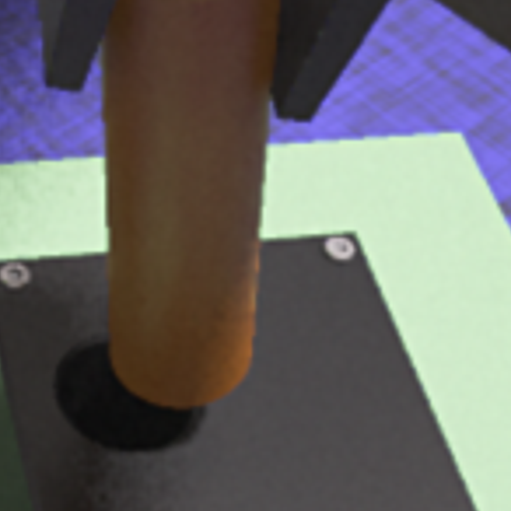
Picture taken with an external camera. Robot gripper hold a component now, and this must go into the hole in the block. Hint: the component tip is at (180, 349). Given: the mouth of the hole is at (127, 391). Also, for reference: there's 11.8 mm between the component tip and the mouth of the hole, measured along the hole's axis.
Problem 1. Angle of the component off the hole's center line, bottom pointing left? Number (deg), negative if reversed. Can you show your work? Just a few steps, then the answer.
Bottom at (180, 349)
50 mm back along its center line: (185, 111)
If it were straight, that would be at (255, 112)
The difference has a component of 66.9 px left
At about 7.96 px/mm, that's 66.9 / 7.96 = 8.4 mm
Its upper end leans asin(8.4 / 50) = 10° that way, so its bottom points right
Answer: -10
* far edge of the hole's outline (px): (142, 340)
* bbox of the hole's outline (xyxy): [59, 336, 194, 448]
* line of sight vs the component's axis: 37 degrees
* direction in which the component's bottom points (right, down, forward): [0.09, 0.64, 0.76]
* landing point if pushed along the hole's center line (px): (165, 395)
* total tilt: 10 degrees
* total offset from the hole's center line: 6.1 mm
